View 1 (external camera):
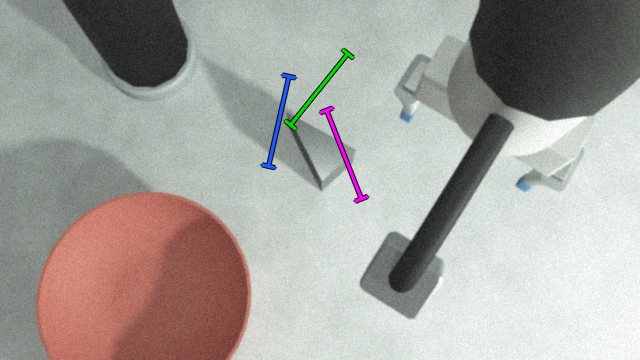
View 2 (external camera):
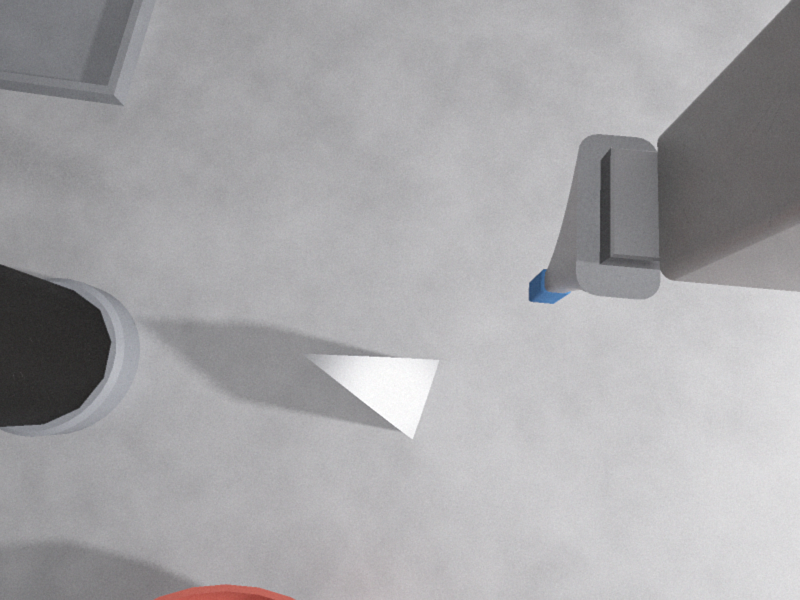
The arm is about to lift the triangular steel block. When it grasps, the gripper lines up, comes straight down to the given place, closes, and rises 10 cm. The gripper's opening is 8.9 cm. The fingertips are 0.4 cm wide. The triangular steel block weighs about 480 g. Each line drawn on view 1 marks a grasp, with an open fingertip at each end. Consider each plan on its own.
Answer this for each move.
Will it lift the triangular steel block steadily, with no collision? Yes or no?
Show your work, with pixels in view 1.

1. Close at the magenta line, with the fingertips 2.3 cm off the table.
Open fingertips: (326, 110) and (361, 198)
Way in: clear.
The fingers overlap it by 2.1 cm from their tips.
They meet a corner or a slope.
That's too steep for friction to hold.
Answer: No

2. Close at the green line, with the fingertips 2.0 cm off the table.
Open fingertips: (290, 124) and (347, 53)
Way in: a finger hits the triangular steel block at (291, 119).
Answer: No
